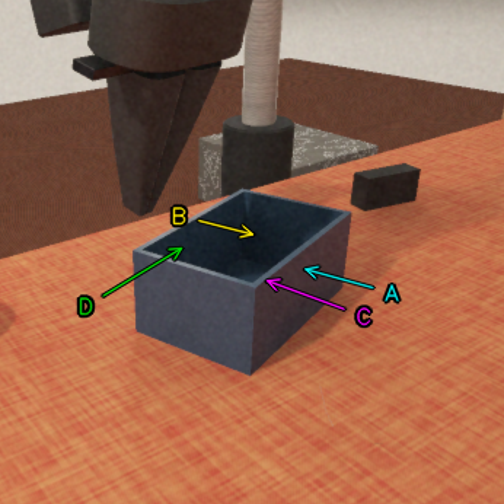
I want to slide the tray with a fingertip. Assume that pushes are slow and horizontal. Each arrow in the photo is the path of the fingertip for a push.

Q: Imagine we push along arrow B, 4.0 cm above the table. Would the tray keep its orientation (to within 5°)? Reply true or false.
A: false
